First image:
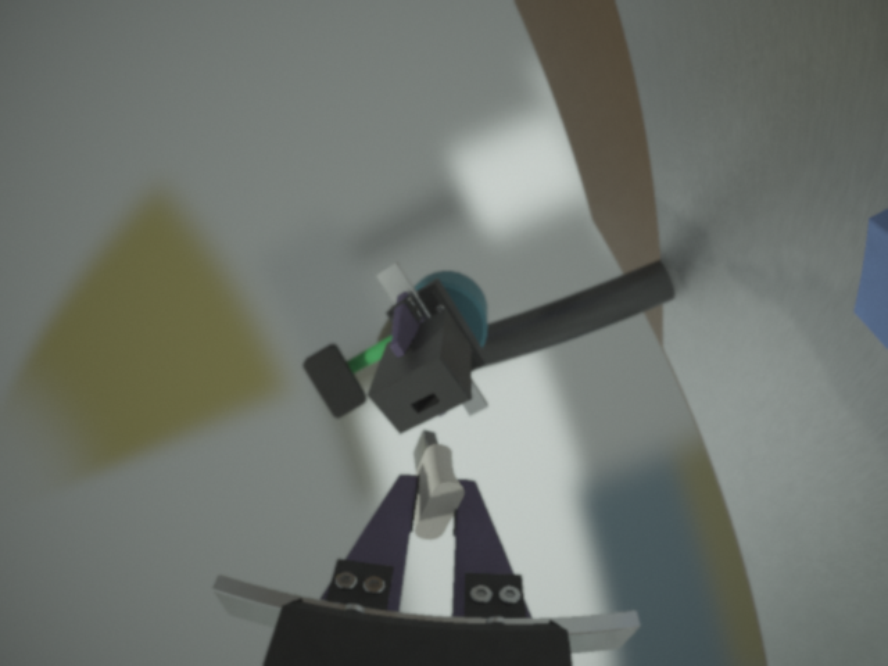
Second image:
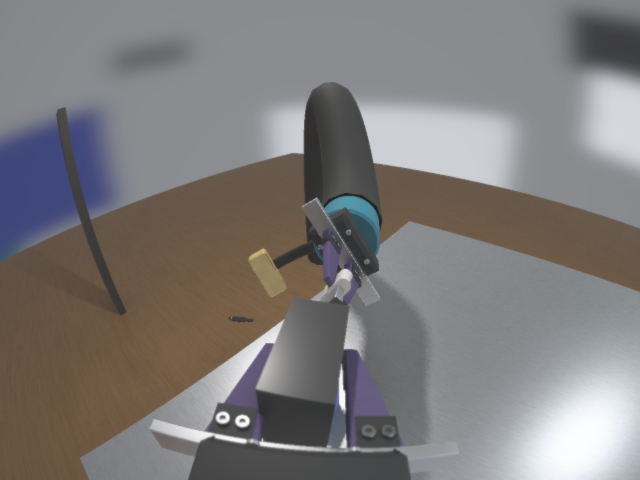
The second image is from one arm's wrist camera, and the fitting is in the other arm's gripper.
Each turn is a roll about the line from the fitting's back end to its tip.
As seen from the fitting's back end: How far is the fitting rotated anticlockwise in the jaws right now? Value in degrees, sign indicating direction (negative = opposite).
-17

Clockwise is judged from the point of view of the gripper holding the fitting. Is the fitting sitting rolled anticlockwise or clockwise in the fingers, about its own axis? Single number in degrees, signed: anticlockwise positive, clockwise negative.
-17

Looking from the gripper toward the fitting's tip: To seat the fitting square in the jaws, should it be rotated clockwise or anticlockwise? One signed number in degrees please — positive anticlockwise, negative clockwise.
17
